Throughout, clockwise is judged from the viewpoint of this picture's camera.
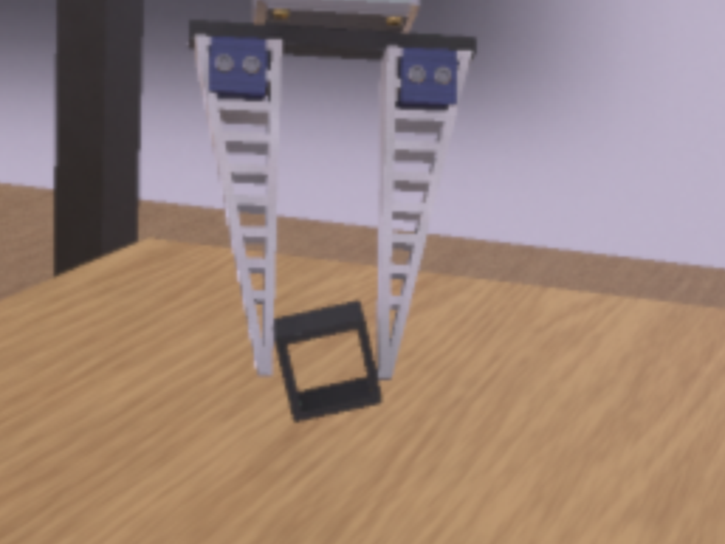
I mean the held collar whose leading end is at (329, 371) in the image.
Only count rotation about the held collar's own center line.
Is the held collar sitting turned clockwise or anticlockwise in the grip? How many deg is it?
15° anticlockwise
